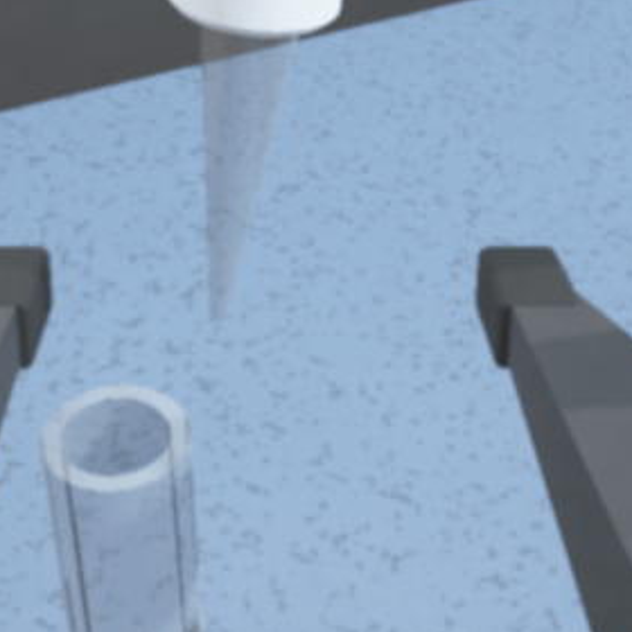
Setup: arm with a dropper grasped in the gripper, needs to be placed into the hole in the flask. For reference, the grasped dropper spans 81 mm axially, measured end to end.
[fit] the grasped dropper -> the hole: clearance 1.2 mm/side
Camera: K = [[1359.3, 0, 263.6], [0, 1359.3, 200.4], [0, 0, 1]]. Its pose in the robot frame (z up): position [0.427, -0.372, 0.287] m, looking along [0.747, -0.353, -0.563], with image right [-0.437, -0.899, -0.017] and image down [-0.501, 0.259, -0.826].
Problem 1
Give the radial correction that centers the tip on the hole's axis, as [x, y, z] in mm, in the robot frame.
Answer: [1.3, 12.7, 0.0]
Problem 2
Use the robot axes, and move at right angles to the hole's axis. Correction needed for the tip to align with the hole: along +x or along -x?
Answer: +x
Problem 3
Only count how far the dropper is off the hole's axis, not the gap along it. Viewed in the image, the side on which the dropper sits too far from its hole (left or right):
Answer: Right
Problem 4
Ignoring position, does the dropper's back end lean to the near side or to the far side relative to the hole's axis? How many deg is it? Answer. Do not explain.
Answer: Far side, 5 degrees
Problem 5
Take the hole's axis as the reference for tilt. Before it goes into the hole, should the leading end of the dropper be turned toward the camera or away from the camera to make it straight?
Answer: away
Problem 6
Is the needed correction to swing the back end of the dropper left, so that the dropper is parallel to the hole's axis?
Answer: Yes
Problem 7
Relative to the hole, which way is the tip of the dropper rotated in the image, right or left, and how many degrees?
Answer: Left, 8 degrees
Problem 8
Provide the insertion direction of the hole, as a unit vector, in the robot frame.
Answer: [0.00, 0.00, -1.00]
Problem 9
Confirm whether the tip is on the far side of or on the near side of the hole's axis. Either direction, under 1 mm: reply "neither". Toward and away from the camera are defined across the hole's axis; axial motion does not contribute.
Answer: Far side
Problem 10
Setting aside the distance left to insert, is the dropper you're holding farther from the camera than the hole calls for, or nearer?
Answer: Farther
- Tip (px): [217, 316]
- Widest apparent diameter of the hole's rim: 111 px
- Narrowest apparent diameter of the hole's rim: 77 px
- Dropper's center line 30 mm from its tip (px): [245, 67]
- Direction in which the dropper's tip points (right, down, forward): [-0.11, 0.87, 0.48]
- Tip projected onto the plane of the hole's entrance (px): [221, 407]
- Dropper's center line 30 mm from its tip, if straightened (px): [206, 78]
